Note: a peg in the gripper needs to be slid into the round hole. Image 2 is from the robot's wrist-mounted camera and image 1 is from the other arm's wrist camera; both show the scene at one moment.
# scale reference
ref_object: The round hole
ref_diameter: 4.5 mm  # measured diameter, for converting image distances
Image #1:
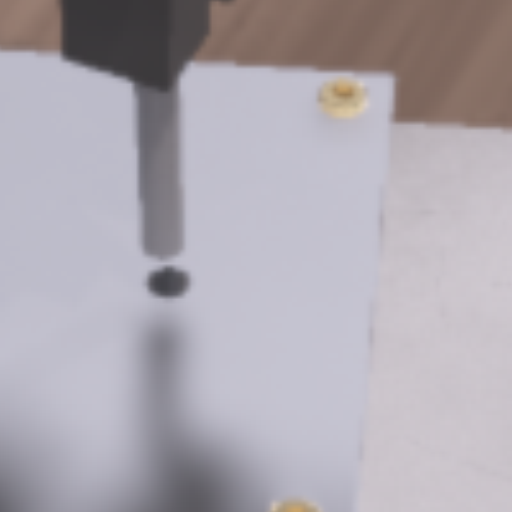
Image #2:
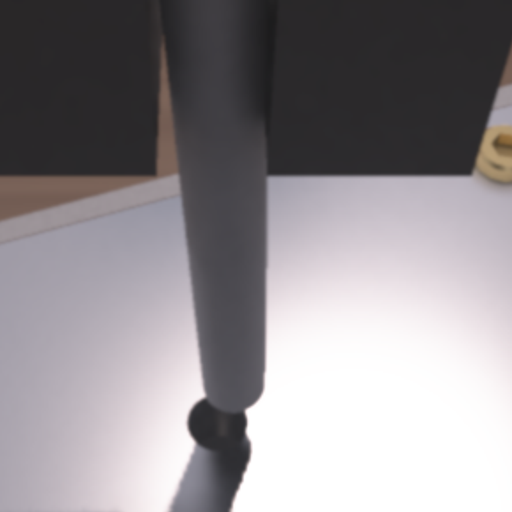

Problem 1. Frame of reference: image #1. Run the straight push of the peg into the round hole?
Not yet. Tilt the peg's tail end 2.1° to the near side, pivoting on its tip. Shift the peg 0.5 mm right and 1.1 mm to the far side. Then slide it straight in.
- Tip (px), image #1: [163, 249]
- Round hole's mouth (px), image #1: [168, 282]
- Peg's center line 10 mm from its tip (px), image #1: [160, 171]
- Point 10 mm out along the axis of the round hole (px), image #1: [168, 209]
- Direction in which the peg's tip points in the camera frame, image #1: [0.08, 0.68, 0.73]
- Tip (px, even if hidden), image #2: [234, 386]
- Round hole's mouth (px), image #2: [217, 422]
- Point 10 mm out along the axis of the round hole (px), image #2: [215, 356]
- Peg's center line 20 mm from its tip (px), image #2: [225, 225]
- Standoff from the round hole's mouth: 5.6 mm
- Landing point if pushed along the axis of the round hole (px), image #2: [234, 422]
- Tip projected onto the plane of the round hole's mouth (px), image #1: [163, 290]
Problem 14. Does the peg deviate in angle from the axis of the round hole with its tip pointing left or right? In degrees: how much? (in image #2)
1.3° right
